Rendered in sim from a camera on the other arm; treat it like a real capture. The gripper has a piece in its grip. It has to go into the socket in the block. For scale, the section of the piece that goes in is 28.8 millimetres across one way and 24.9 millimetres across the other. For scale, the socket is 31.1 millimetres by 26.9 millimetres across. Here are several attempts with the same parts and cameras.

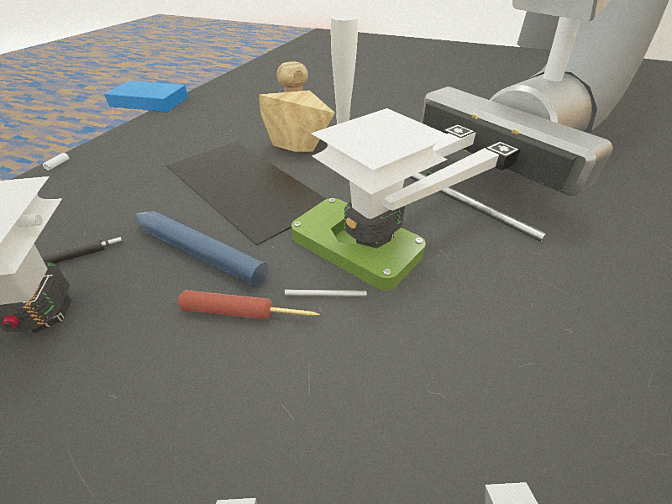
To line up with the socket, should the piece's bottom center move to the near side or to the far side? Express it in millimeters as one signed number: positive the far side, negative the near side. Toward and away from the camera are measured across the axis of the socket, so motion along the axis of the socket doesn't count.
4
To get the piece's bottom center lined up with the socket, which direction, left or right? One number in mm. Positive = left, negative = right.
13
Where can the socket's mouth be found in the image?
[353, 230]
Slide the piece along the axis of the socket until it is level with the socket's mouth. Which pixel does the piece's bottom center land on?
[372, 235]

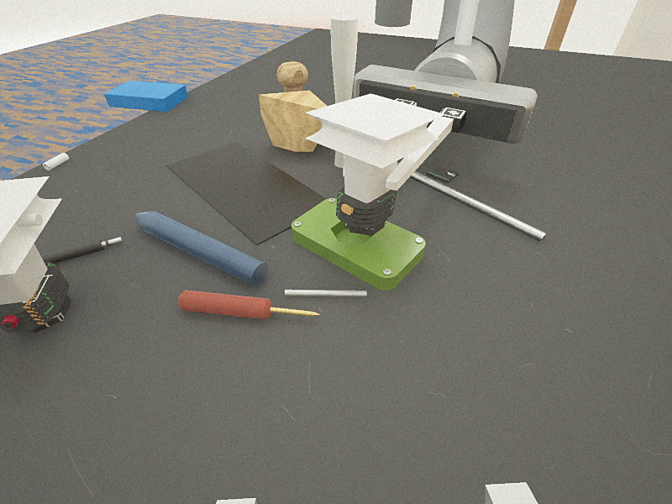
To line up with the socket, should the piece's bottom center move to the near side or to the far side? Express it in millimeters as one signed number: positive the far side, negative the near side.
6
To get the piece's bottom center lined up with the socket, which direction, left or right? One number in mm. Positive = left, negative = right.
7
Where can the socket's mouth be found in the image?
[353, 230]
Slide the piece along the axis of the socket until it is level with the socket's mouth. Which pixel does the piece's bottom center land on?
[362, 237]

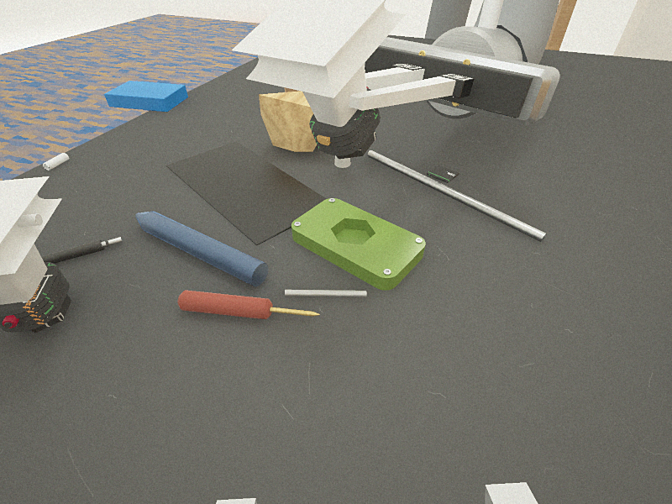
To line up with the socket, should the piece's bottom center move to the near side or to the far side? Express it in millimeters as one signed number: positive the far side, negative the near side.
-2
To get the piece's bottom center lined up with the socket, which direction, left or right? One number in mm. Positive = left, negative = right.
-3
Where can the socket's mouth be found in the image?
[353, 230]
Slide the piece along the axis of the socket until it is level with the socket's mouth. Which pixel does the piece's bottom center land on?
[349, 229]

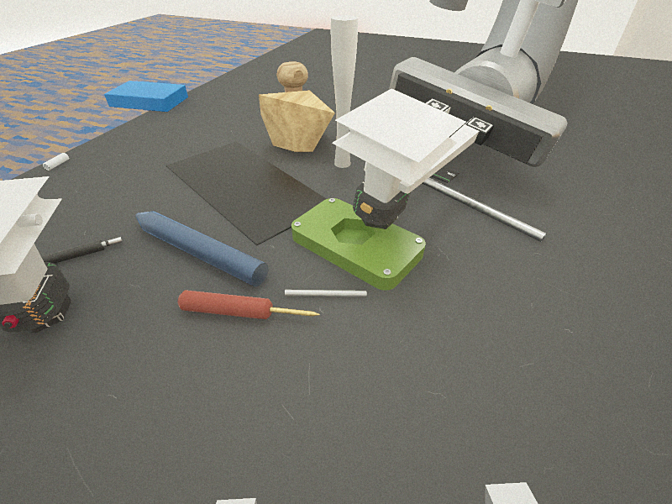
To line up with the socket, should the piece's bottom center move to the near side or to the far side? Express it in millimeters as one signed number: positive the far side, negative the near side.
-9
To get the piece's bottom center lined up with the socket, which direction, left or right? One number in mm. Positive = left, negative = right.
16
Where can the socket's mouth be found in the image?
[353, 230]
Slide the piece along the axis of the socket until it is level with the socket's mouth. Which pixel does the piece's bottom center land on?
[376, 223]

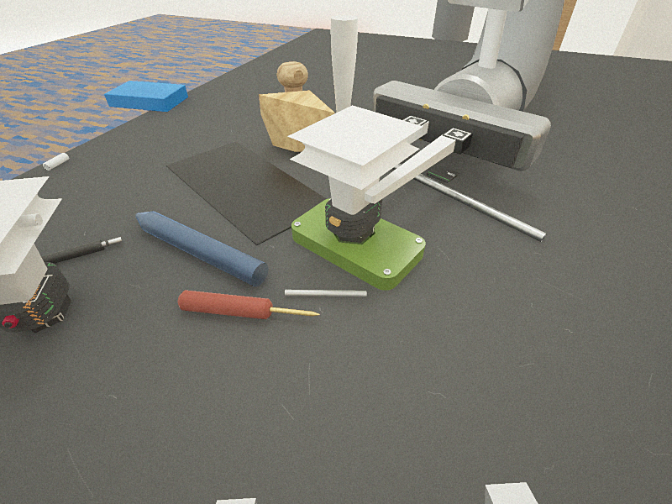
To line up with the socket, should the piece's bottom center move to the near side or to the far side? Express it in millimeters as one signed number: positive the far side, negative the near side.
0
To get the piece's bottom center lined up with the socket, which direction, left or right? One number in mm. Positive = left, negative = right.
0
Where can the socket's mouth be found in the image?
[353, 230]
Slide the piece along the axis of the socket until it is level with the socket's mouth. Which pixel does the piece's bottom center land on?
[353, 230]

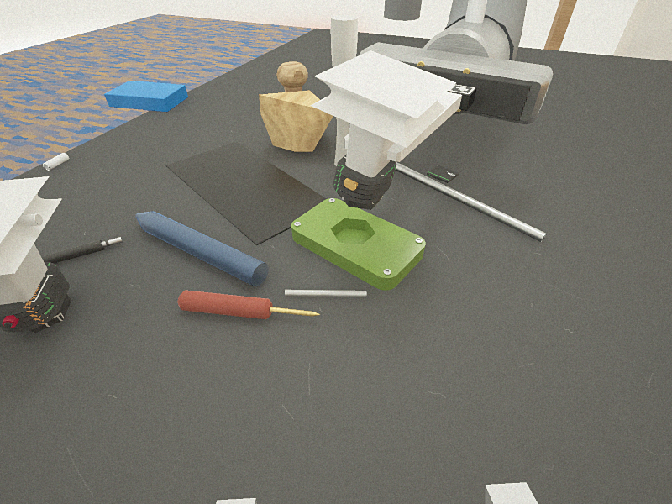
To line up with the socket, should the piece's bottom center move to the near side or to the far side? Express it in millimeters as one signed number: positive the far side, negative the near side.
6
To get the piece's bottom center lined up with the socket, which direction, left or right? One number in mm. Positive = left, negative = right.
3
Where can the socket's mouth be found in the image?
[353, 230]
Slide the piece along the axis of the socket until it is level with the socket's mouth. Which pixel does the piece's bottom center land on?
[357, 236]

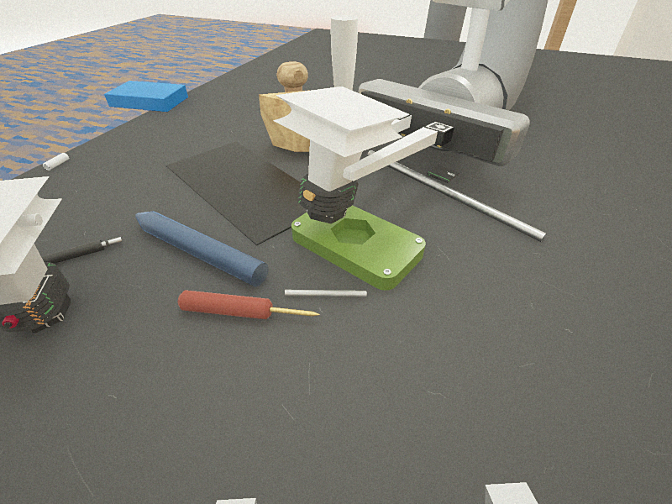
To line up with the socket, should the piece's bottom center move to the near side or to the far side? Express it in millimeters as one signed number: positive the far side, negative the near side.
-4
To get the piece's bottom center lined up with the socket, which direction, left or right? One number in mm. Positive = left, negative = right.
-20
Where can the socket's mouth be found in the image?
[353, 230]
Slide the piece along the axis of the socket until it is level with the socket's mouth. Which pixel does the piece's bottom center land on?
[324, 227]
